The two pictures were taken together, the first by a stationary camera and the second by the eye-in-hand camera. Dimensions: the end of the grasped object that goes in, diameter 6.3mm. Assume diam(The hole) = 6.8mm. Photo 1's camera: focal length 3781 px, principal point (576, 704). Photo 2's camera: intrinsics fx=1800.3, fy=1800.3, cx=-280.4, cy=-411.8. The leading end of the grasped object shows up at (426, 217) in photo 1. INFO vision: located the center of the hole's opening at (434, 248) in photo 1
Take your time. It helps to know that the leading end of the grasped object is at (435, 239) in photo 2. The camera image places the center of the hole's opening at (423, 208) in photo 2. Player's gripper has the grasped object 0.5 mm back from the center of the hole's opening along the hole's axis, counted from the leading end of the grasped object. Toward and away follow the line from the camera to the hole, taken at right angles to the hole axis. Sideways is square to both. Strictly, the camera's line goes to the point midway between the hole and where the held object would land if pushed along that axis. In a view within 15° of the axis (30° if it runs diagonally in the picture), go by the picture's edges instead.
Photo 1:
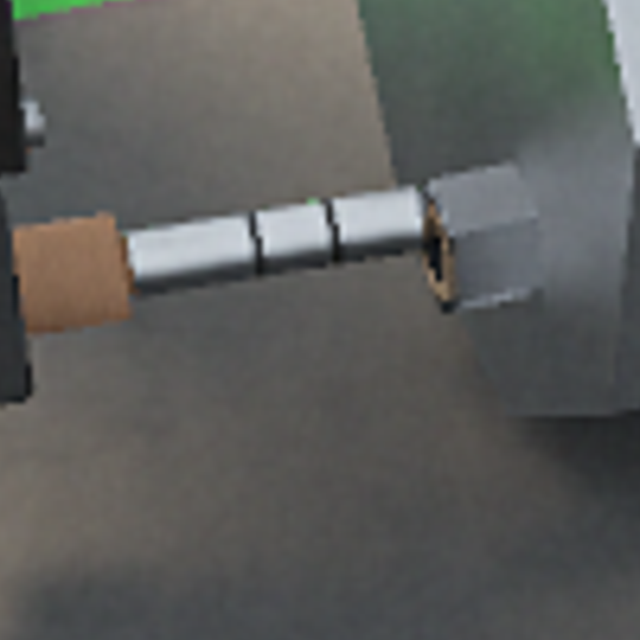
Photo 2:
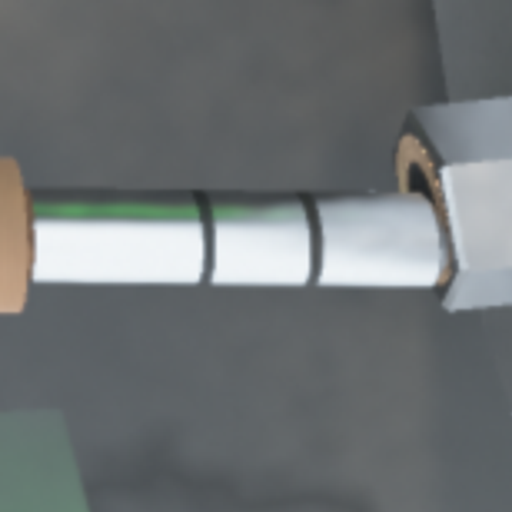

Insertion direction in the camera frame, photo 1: [0.93, -0.24, 0.27]
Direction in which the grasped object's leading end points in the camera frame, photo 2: [1.00, 0.01, 0.00]
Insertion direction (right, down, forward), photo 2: [0.99, -0.12, -0.04]
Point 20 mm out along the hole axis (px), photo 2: (150, 238)
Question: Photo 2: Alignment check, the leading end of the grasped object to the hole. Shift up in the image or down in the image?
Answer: Up
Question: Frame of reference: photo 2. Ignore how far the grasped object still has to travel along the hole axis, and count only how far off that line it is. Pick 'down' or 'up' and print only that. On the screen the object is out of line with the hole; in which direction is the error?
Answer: down
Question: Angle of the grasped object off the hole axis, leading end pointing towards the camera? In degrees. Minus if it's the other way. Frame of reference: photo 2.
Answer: -5
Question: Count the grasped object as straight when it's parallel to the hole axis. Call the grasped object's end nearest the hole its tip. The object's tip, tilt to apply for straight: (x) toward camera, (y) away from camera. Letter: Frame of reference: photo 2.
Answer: x
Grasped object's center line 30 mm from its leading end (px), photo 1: (120, 266)
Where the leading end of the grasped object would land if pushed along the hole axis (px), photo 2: (441, 238)
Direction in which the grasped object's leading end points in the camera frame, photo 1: [0.97, -0.18, 0.15]
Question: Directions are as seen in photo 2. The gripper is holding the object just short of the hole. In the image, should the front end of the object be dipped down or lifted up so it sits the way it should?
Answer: up
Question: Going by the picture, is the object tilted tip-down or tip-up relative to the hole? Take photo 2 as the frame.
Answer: tip-down
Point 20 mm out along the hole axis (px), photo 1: (238, 291)
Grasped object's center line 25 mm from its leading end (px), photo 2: (85, 235)
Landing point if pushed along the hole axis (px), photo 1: (430, 216)
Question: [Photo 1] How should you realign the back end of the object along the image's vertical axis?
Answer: Tilt it down
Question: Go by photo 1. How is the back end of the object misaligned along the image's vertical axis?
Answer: Tilted up
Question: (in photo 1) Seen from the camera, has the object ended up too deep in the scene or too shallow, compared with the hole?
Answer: Too shallow
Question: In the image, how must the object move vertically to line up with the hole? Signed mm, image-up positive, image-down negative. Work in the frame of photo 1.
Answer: -3.1 mm
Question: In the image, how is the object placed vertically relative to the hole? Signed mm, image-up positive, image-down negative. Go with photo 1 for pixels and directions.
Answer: +3.1 mm
